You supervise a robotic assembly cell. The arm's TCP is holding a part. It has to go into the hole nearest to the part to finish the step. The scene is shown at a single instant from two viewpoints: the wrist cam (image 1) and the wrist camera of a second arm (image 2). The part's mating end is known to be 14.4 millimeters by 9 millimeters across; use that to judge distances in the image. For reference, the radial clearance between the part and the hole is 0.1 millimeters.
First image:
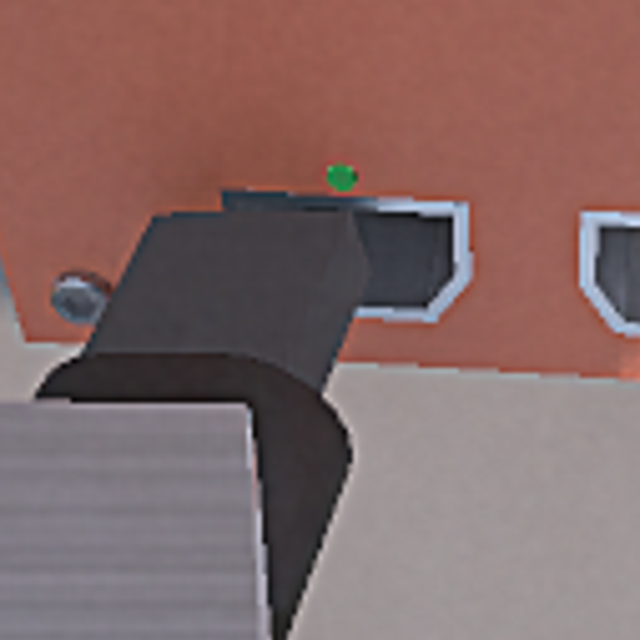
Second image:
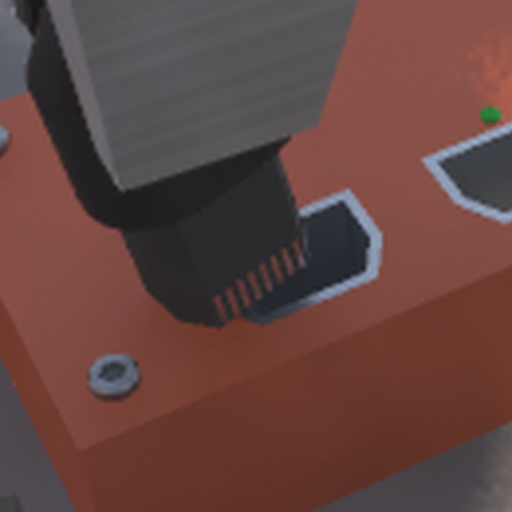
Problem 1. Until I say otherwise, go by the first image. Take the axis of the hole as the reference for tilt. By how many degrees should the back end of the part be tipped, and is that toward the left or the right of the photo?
7°, toward the right.
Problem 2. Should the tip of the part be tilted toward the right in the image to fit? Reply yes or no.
no
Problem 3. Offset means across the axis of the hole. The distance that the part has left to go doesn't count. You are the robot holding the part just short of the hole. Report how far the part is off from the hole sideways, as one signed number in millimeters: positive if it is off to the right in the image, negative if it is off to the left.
-5.2 mm
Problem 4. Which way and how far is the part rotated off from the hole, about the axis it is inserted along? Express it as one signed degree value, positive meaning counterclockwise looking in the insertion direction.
+12°
